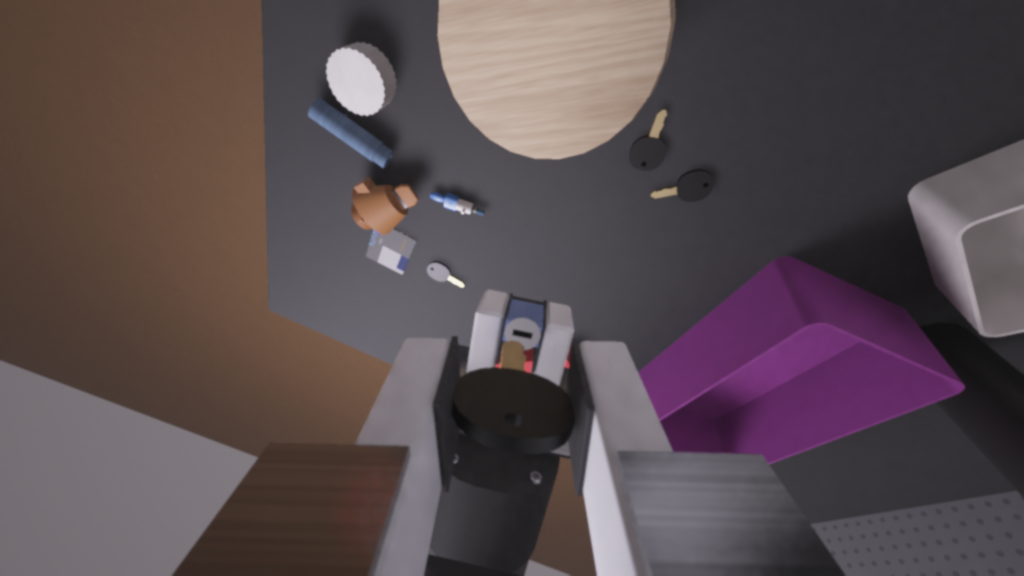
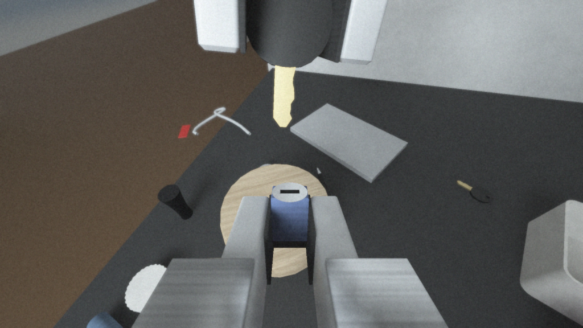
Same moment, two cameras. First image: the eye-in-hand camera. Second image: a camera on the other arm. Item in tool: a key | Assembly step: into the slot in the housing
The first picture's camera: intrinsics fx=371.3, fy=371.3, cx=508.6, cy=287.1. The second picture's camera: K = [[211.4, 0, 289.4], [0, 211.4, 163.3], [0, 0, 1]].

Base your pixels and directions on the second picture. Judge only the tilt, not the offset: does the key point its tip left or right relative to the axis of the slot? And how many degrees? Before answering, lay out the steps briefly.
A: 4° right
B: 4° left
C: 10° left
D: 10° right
Tip at (283, 126)
30 mm back along its center line: (288, 28)
If it were straight, that would be at (281, 25)
The difference has a component of 6.4 px right
At about 3.34 px/mm, that's 6.4 / 3.34 = 1.9 mm
Its back end leans asin(1.9 / 30) = 4° that way, so its tip points left
Answer: B
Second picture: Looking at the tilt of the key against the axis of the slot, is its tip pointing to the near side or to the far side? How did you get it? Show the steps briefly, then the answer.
If it were straight, the key would be seen about 74° from end-on
It's seen about 81° from end-on
Its back end leans 81 - 74 = 7° to the far side, so its tip points to the near side
Answer: Near side
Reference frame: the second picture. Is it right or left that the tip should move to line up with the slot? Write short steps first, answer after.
Tip at (283, 126), slot at (289, 191)
Gap along the axis ≈ 22.3 mm
Pushed straight in, it lands at (283, 180)
Its miss has a component of 5.9 px left
Scale that way ≈ 2.61 px/mm
Offset = 5.9 / 2.61 = 2.3 mm
Answer: Right
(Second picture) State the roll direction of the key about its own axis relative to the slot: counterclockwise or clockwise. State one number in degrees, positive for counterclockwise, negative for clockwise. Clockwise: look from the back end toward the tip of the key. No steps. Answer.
1
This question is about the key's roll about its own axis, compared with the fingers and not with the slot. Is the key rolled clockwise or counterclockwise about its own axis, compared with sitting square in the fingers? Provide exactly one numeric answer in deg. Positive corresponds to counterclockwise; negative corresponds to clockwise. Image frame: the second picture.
-9
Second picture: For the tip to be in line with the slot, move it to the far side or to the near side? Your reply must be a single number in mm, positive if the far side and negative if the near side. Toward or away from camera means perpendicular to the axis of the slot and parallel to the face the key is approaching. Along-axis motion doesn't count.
-7.8
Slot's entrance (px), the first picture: (522, 334)
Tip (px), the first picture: (514, 344)
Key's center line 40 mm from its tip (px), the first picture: (512, 427)
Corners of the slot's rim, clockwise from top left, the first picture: (513, 329), (532, 333), (531, 339), (512, 335)
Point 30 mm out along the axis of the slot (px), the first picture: (515, 382)
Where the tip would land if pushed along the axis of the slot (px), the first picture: (520, 313)
